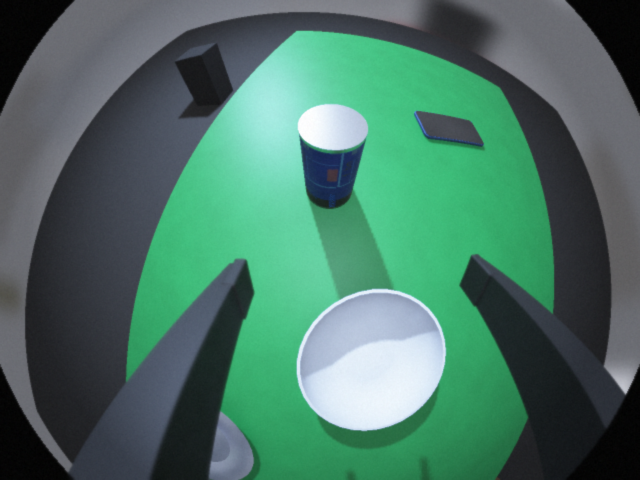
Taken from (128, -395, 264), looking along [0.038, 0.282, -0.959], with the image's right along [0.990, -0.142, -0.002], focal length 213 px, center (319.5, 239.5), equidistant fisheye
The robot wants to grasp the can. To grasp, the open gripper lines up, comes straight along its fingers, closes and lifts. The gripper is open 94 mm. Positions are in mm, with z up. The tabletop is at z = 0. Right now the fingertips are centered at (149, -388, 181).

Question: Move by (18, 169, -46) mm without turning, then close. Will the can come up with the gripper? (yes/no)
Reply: no

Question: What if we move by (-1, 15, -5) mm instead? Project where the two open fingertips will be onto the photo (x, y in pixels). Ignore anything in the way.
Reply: (249, 244) and (449, 242)

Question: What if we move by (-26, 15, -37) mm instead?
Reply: (228, 263) and (385, 263)

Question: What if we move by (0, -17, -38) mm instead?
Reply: (275, 313) and (432, 306)

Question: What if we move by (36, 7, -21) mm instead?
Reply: (333, 258) and (482, 253)

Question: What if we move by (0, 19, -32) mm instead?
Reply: (266, 249) and (425, 247)

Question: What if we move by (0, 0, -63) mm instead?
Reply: (279, 287) and (412, 284)

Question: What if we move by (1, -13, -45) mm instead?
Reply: (278, 307) and (427, 301)

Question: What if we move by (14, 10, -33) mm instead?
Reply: (291, 262) and (446, 258)
